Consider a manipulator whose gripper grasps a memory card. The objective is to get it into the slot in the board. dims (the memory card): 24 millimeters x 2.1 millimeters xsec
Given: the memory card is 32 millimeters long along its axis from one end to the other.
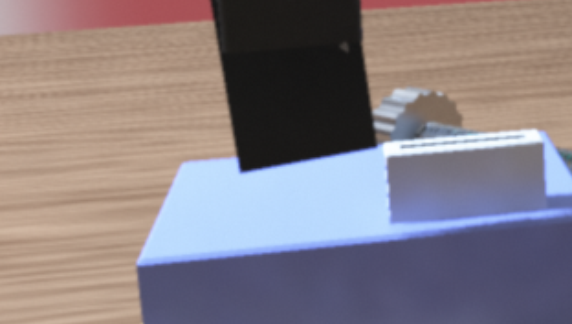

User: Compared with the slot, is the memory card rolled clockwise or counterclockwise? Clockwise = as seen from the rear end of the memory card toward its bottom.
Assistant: Counterclockwise
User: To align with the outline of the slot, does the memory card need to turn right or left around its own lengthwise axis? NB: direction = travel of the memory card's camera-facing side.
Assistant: Left
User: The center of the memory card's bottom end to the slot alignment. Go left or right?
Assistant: Right
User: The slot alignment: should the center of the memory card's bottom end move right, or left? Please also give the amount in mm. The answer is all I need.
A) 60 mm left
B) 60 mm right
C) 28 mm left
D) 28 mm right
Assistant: D
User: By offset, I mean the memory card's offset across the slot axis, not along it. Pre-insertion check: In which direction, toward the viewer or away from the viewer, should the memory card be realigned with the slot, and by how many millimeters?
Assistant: Away from the viewer, 17 mm
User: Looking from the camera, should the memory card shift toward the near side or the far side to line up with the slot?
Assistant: Far side
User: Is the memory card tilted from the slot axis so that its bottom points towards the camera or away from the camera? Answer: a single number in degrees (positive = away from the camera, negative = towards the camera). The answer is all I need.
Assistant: -1.4
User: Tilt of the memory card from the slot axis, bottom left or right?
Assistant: Right
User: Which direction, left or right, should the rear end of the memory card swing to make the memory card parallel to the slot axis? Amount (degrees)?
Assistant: 4.4° right
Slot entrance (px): (463,141)
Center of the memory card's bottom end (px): (309,159)
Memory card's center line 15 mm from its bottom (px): (296,77)
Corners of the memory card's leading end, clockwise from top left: (239,171), (376,145), (377,148), (239,174)
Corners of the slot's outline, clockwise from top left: (399,145), (525,134), (527,137), (399,149)
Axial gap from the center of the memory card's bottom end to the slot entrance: 4 mm
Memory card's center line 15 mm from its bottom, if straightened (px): (302,76)
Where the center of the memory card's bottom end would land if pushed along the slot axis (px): (311,179)
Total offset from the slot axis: 33 mm
